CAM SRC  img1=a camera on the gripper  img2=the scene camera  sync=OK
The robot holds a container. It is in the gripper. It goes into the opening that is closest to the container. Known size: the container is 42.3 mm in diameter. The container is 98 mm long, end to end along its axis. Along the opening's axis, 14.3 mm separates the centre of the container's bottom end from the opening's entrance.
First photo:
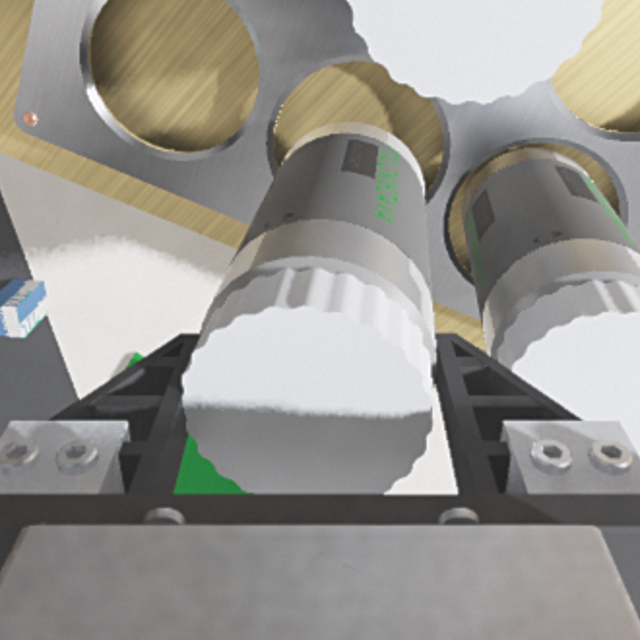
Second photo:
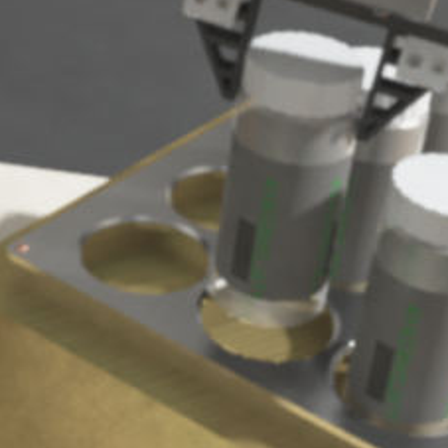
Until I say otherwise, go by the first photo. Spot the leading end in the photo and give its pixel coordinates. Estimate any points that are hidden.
(350, 192)
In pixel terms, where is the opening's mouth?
(357, 149)
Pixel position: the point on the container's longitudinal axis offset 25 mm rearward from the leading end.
(343, 227)
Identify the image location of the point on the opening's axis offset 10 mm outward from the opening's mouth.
(354, 160)
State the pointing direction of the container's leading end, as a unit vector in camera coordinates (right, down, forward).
[0.10, -0.44, 0.89]
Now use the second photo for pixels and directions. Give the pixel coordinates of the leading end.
(266, 296)
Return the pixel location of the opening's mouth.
(268, 315)
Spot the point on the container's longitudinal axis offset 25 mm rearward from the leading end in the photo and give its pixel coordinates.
(276, 240)
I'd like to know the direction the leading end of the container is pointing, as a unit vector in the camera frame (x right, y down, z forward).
[-0.13, 0.86, 0.49]
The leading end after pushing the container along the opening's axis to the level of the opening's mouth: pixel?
(261, 327)
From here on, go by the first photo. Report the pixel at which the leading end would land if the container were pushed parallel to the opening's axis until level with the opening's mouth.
(353, 175)
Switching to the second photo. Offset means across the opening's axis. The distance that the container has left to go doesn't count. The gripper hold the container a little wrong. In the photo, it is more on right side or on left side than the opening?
Left side
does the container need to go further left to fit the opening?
no
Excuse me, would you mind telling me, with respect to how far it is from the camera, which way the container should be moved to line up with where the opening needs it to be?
Farther from the camera
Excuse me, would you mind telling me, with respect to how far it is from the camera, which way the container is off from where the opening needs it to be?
Too near the camera
